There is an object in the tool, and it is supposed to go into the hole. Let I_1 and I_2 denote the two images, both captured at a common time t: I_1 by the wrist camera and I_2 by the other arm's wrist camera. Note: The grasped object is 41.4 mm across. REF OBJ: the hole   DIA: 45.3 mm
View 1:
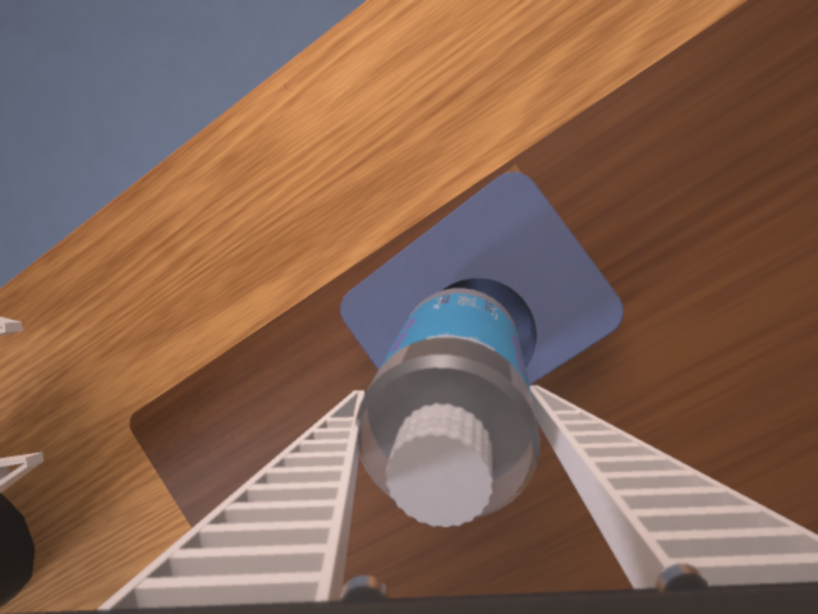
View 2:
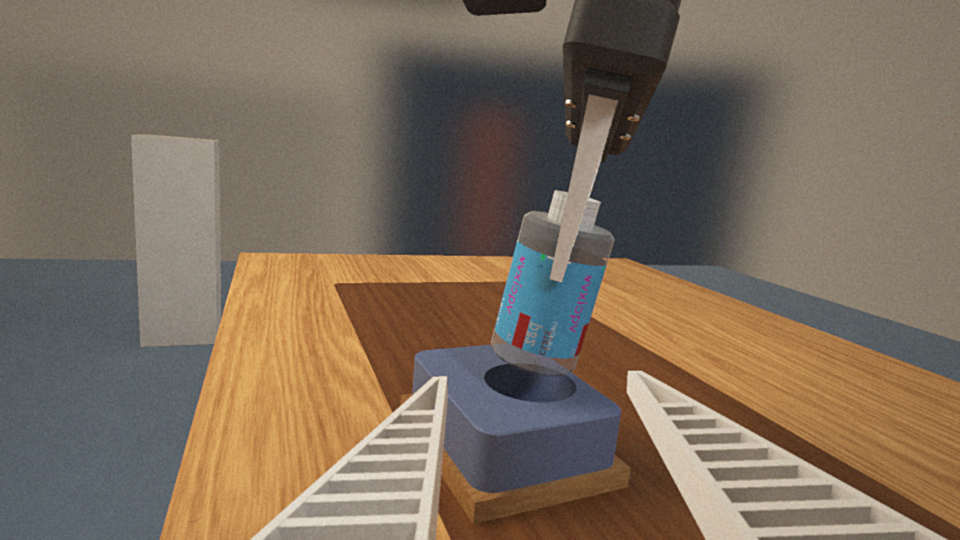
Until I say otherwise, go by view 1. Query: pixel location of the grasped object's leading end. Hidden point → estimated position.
(460, 342)
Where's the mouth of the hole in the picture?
(477, 335)
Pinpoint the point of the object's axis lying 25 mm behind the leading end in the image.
(455, 370)
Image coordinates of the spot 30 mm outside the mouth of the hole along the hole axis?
(475, 351)
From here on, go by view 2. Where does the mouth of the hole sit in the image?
(530, 381)
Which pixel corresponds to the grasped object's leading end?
(532, 357)
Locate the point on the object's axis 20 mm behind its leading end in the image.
(543, 318)
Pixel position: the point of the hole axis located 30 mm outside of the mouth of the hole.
(536, 322)
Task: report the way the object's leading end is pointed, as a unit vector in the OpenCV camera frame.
[-0.24, 0.94, 0.23]
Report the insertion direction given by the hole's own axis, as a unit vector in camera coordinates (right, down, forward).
[-0.09, 0.97, 0.21]
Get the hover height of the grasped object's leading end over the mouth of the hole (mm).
15
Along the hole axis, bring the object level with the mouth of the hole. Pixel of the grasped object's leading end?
(528, 386)
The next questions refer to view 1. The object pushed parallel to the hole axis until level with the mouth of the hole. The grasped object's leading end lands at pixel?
(462, 335)
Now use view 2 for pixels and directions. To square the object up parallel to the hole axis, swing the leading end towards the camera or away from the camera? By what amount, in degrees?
1° towards
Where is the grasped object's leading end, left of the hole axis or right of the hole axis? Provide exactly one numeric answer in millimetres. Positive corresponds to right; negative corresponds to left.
0
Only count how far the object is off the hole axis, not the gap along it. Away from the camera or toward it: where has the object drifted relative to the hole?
Toward it
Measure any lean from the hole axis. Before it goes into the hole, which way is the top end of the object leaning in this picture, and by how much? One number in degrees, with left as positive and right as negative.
-9°
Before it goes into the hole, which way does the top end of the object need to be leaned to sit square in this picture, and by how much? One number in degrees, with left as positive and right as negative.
9°
